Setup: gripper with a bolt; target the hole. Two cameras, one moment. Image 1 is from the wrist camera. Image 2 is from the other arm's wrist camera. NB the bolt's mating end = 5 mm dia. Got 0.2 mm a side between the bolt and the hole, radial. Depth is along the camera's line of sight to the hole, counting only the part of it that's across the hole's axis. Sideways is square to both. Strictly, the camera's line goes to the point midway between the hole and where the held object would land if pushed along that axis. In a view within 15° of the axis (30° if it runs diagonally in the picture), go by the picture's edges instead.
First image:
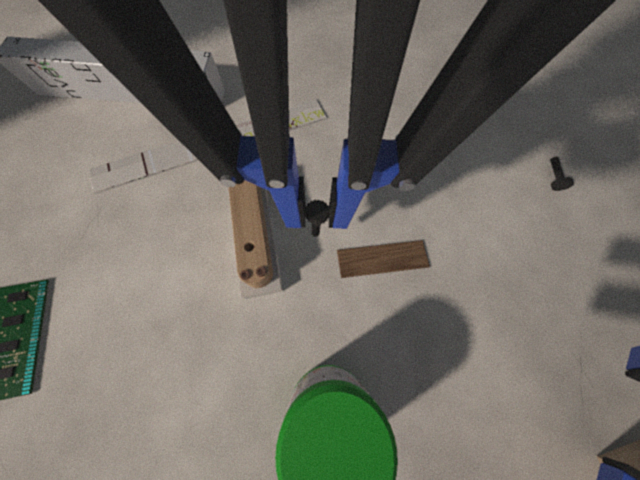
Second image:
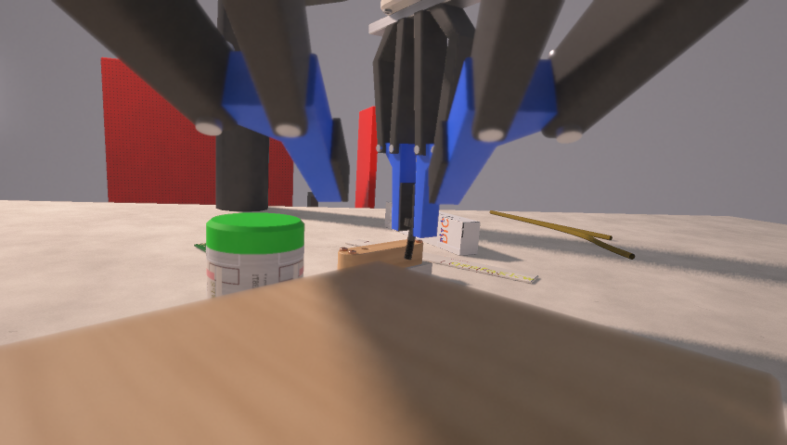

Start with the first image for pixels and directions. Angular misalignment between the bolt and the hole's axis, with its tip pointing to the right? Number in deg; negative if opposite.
-5
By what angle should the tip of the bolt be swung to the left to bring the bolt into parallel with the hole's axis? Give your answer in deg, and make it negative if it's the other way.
-5
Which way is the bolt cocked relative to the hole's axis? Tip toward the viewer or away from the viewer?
Toward
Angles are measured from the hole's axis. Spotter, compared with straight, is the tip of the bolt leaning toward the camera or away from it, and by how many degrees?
Toward the camera, 5°
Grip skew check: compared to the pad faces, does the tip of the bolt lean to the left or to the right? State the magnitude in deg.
2 deg left
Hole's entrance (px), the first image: (249, 246)
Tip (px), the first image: (315, 233)
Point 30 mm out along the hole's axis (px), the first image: (232, 226)
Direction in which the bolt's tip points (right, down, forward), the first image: [-0.06, 0.44, 0.90]
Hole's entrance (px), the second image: (365, 248)
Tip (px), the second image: (407, 258)
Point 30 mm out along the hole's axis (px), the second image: (368, 203)
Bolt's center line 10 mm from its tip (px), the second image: (410, 242)
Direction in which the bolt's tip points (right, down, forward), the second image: [-0.18, 0.98, 0.13]
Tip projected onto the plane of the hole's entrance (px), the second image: (407, 261)
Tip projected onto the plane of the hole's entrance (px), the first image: (315, 234)
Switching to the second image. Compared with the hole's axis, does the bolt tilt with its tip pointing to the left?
Yes
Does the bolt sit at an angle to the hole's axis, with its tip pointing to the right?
No
